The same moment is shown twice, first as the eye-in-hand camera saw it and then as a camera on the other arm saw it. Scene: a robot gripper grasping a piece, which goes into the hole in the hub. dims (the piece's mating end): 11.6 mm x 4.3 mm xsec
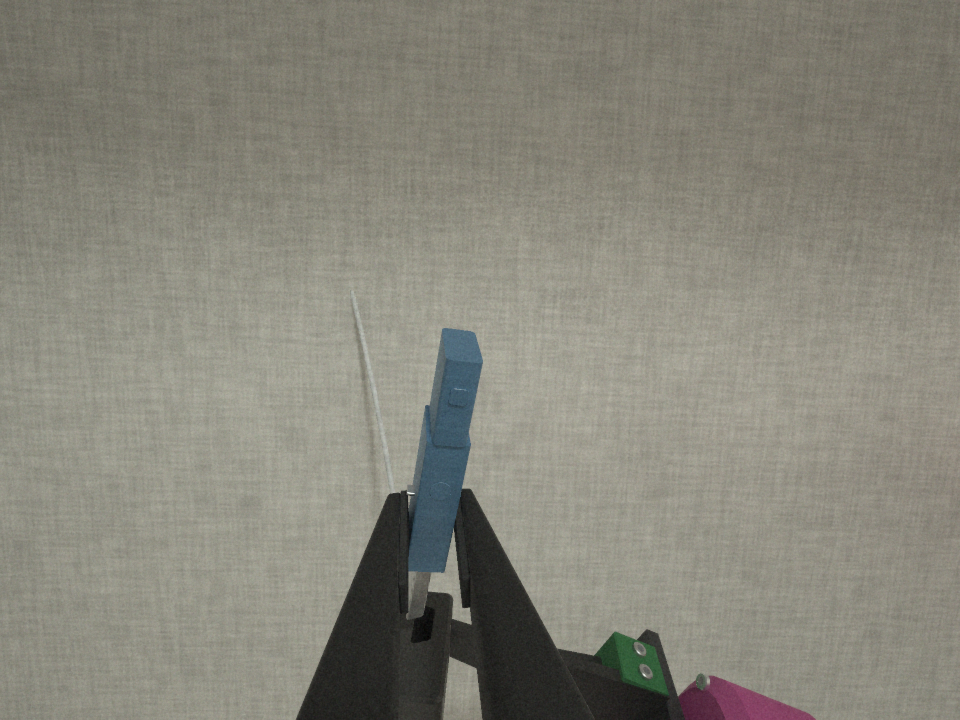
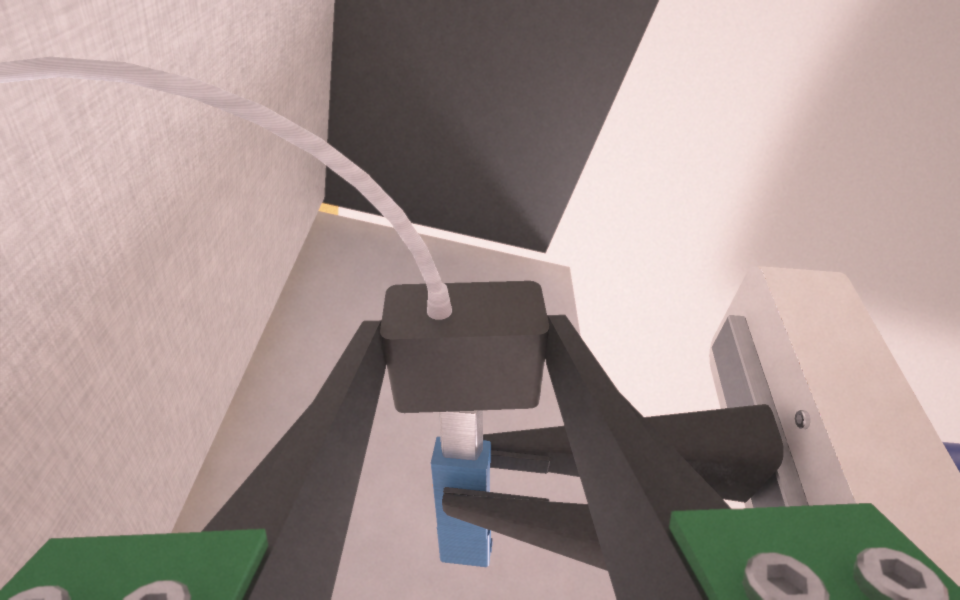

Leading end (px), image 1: (414,601)
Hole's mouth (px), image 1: (423,622)
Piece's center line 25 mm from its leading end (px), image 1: (428,526)
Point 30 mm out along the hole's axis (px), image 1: (427,535)
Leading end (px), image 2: (459,406)
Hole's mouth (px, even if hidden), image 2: (445,387)
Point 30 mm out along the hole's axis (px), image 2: (450,455)
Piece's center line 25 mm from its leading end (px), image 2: (461,467)
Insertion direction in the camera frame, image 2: [0.00, -0.74, -0.68]
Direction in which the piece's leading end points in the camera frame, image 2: [-0.01, -0.81, -0.59]
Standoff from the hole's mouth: 10.6 mm
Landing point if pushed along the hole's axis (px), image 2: (457,379)
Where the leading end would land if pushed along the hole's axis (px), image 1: (413,631)
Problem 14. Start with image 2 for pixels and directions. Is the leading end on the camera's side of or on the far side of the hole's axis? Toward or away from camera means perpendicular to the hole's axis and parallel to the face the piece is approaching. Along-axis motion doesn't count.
Far side
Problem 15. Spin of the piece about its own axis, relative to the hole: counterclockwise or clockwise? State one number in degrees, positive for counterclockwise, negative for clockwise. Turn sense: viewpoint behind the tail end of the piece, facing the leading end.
+9.0
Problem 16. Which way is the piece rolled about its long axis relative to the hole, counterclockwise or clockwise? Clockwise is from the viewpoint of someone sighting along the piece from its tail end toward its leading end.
Counterclockwise
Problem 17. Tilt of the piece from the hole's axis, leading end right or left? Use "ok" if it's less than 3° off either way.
ok
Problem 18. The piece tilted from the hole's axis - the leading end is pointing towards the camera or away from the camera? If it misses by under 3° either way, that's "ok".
Away
